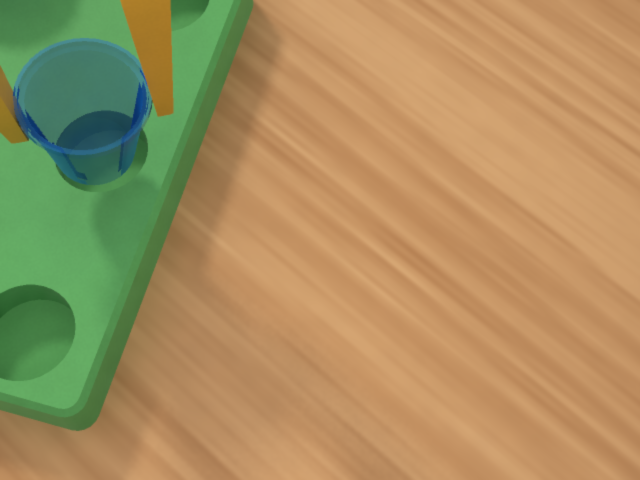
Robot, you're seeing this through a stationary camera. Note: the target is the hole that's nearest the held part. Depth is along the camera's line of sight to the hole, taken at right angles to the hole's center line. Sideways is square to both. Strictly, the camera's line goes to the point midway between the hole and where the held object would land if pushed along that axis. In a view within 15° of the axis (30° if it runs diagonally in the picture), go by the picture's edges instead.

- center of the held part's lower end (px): x=95, y=150
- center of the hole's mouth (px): x=101, y=150
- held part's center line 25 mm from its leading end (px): x=84, y=103
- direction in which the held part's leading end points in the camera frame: [-0.10, 0.40, 0.91]
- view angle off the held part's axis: 29°
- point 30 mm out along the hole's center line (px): x=77, y=95
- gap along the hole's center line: 11.9 mm
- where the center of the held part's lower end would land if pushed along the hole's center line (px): x=103, y=170
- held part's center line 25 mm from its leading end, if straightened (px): x=74, y=102
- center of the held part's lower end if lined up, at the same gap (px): x=92, y=129
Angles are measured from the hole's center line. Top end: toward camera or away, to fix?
away
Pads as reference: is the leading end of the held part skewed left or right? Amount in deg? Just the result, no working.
left, 6°
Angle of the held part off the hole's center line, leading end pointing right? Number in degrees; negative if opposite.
-6
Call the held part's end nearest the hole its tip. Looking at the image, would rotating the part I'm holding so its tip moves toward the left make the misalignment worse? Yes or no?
Yes
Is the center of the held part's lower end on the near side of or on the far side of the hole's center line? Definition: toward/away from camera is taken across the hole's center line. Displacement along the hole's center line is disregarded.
near side
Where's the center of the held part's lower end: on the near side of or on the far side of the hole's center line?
near side
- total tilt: 6°
